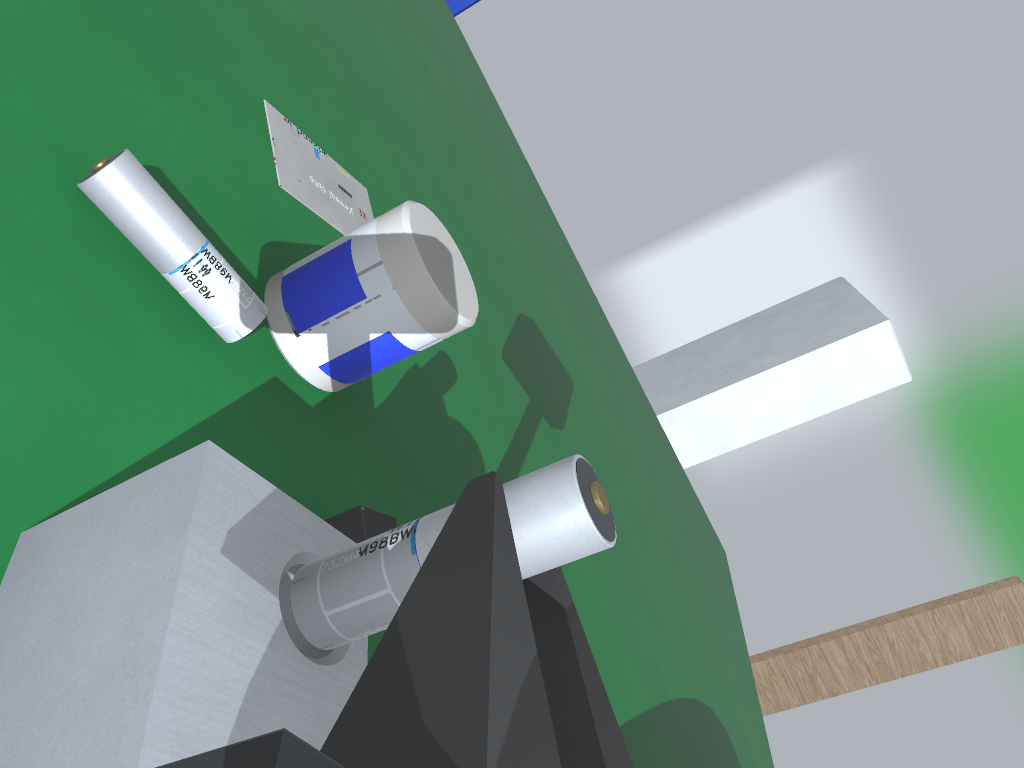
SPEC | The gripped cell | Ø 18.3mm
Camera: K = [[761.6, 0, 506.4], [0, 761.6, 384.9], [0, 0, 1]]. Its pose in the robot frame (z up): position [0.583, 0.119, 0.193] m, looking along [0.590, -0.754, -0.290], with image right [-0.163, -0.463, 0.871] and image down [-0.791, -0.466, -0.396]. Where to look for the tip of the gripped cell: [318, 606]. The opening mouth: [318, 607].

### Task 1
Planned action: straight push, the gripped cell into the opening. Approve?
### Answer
Yes. It's lined up and straight, so guide it straight in.

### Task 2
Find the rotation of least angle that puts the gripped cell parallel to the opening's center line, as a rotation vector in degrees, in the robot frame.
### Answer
[0, 0, 0]

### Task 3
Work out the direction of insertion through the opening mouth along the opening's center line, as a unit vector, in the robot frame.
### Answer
[0.00, 0.00, -1.00]

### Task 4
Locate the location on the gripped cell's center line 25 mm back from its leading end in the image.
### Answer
[417, 568]

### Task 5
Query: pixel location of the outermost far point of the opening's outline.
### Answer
[343, 597]

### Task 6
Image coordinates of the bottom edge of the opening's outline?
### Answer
[333, 653]

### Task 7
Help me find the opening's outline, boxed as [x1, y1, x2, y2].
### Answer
[285, 561, 347, 655]

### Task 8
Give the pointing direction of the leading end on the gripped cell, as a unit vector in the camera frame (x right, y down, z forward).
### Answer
[-0.87, 0.39, 0.29]

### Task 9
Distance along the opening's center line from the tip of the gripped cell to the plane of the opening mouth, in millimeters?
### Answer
0 mm

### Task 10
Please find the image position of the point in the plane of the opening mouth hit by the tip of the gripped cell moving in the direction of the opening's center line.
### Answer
[317, 606]
